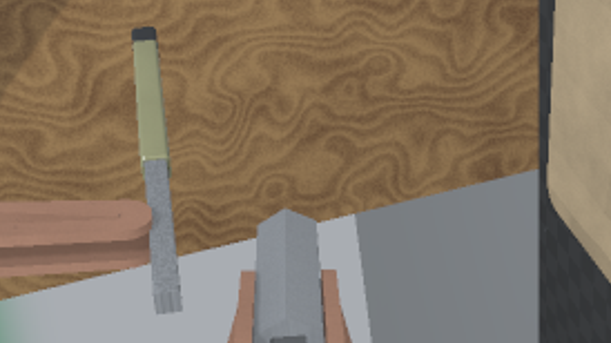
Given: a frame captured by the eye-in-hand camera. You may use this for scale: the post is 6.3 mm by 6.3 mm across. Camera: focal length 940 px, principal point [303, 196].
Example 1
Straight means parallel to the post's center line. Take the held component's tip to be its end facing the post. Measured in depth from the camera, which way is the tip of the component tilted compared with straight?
Away from the camera
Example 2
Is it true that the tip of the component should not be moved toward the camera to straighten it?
No
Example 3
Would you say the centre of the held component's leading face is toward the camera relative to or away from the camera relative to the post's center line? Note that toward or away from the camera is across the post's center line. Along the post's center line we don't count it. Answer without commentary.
Toward
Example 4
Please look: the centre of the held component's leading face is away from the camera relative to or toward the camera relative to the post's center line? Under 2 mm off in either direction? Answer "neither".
Toward
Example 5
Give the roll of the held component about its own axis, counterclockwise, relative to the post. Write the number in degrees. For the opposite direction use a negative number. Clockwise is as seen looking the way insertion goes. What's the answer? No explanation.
2.5
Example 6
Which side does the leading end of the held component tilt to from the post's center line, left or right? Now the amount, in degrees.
Right, 8.2°
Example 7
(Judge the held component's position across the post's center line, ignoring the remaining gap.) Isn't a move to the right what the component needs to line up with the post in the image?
No
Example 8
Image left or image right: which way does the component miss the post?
Image right
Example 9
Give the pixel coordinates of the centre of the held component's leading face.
[288, 236]
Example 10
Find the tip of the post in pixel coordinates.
[168, 303]
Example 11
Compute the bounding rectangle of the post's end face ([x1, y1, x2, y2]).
[153, 291, 182, 314]
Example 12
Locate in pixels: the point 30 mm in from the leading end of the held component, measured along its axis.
[289, 314]
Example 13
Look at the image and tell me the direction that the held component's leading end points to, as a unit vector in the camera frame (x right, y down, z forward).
[-0.02, -0.47, 0.88]
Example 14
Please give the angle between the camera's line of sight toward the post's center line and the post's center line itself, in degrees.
40.6°
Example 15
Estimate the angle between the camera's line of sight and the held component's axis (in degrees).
30.6°
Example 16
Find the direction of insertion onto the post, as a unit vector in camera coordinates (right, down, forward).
[-0.17, -0.56, 0.81]
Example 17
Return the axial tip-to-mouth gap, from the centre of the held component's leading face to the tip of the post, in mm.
5.0 mm
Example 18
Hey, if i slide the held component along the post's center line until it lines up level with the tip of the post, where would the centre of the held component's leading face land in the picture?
[284, 223]
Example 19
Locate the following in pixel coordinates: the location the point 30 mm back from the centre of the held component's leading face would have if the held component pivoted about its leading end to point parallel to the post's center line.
[312, 326]
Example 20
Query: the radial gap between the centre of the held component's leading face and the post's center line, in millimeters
34.4 mm
